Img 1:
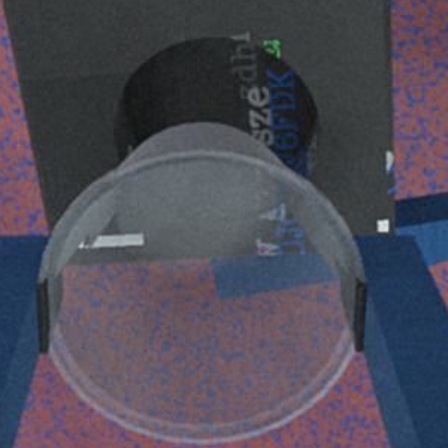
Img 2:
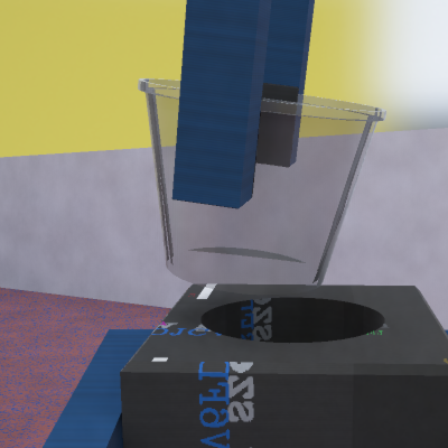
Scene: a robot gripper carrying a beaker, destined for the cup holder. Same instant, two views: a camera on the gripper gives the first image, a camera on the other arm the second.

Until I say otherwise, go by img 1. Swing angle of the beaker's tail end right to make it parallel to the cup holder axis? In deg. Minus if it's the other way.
-3

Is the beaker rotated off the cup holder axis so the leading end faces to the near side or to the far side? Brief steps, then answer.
Leading end at (202, 208)
30 mm back along its center line: (202, 276)
If it were straight, that would be at (191, 294)
The difference has a component of 18.8 px to the near side
At about 4.73 px/mm, that's 18.8 / 4.73 = 4.0 mm
Its tail end leans asin(4.0 / 30) = 8° that way, so its leading end points to the far side
Answer: far side

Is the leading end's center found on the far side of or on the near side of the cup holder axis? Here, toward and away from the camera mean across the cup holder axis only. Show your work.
Img 1: leading end at (202, 208), cup holder at (216, 134)
Img 2: leading end at (245, 270), cup holder at (292, 317)
Let g be the gap along the axis, d the offset away from img 1's camera, and s the offset to the right in img 1
s ≈ -0.9 mm
In img 1 it looks 15.1 mm out along the axis: 0.44 g + 0.9 d = 15.1
In img 2 it looks 11.0 mm out along the axis: 0.97 g + 0.06 d - 0.24 s = 11.0
Solving: g = 10.4 mm, d = 11.7 mm
Answer: far side
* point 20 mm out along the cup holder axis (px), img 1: (210, 181)
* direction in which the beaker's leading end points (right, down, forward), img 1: [-0.02, -0.34, 0.94]
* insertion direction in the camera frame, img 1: [0.04, -0.46, 0.89]
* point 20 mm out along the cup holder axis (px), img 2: (293, 232)
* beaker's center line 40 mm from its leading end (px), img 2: (263, 96)
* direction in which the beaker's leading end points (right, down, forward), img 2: [-0.12, 0.95, 0.28]
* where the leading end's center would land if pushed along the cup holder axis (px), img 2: (245, 313)
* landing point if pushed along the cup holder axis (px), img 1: (206, 183)
